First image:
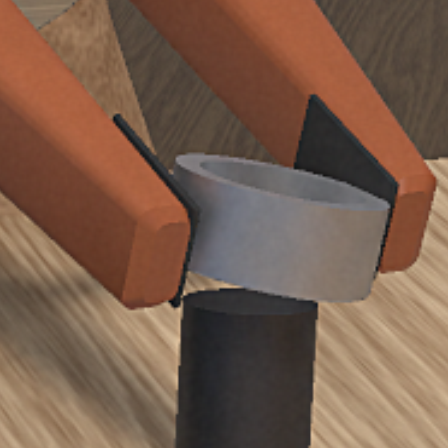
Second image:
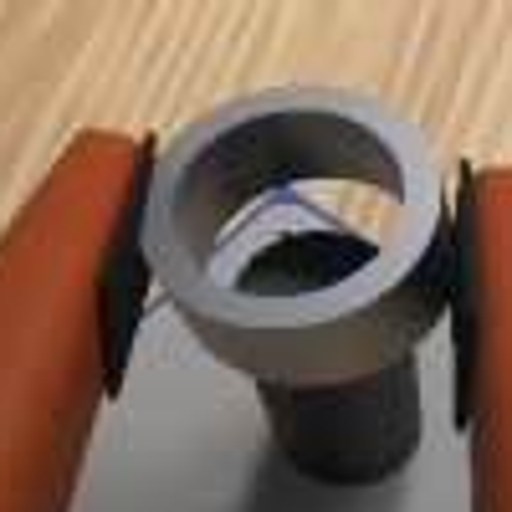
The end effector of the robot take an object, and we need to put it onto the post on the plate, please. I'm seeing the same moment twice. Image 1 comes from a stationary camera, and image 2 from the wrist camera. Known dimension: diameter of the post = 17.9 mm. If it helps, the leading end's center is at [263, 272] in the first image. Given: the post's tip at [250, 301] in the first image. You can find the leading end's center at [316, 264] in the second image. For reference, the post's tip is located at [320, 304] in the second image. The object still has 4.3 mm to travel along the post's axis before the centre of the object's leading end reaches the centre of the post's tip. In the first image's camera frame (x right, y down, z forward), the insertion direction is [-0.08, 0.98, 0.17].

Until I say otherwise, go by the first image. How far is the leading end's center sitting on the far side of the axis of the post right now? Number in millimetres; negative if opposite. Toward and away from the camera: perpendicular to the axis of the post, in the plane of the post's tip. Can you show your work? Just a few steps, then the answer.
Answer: The first image: leading end at [263, 272], post at [250, 301]
The second image: leading end at [316, 264], post at [320, 304]
Let g be the gap along the axis, d the offset away from the first image's camera, and s the offset to the right in the first image
s ≈ 1.4 mm
In the first image it looks 3.8 mm out along the axis: 0.98 g + 0.19 d = 3.8
In the second image it looks 4.1 mm out along the axis: 0.43 g - 0.63 d + 0.65 s = 4.1
Solving: g = 4.3 mm, d = -2.1 mm
Answer: -2.1
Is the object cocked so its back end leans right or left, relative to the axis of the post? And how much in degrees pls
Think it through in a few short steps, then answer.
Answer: Leading end at [263, 272]
10 mm back along its center line: [279, 199]
If it were straight, that would be at [267, 197]
The difference has a component of 12.3 px right
At about 7.7 px/mm, that's 12.3 / 7.7 = 1.6 mm
Its back end leans asin(1.6 / 10) = 9° that way, so its leading end points left
Answer: Right, 9 degrees
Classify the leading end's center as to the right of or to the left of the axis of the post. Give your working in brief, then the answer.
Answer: Leading end at [263, 272], post at [250, 301]
Gap along the axis ≈ 4.3 mm
Pushed straight on, it lands at [261, 305]
Its miss has a component of 11.1 px right
Scale that way ≈ 7.65 px/mm
Offset = 11.1 / 7.65 = 1.5 mm
Answer: Right
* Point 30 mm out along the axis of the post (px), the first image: [262, 75]
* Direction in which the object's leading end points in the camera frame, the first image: [-0.24, 0.96, 0.14]
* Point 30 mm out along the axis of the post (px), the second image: [288, 158]
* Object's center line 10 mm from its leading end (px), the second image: [292, 212]
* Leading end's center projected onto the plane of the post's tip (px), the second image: [320, 282]
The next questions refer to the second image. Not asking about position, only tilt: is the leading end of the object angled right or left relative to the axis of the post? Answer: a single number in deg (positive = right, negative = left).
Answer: 7
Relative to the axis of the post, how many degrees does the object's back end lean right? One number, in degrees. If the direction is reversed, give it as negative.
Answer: -7
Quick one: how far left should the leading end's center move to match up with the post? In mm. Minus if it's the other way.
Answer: 0.5
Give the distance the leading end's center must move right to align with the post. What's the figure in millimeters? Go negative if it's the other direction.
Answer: -0.5
